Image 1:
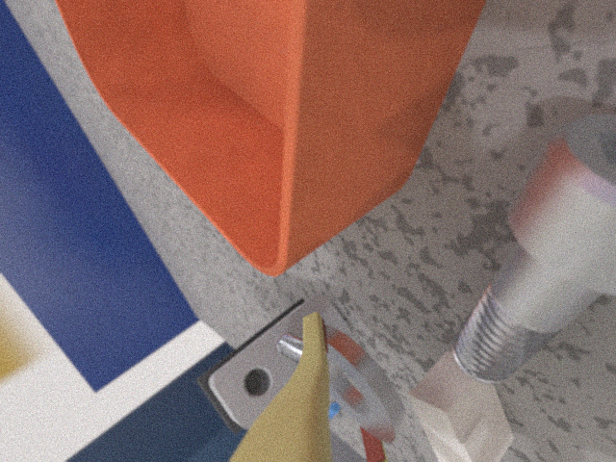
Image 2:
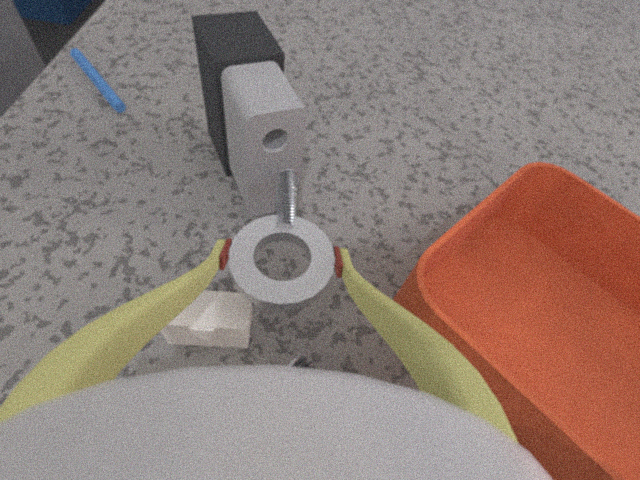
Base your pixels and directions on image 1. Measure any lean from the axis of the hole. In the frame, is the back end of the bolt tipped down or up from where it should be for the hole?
down

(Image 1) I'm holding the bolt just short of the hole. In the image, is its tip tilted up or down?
Up

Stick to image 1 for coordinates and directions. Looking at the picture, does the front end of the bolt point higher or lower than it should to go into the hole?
higher

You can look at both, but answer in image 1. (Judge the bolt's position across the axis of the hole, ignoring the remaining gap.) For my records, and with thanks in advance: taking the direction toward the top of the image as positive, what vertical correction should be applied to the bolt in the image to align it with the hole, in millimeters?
-16 mm

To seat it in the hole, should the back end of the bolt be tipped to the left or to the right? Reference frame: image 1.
left

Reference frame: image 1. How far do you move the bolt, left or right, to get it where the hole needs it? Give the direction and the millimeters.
11 mm left

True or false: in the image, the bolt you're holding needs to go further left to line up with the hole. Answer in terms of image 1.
True

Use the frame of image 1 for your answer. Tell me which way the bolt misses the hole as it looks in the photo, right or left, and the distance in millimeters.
Right, 11 millimeters
